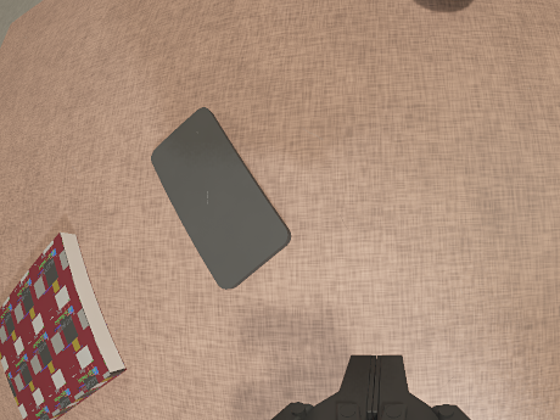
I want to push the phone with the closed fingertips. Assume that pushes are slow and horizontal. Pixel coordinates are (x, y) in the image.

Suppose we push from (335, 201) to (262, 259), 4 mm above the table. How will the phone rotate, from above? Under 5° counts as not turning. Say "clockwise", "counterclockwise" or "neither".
clockwise
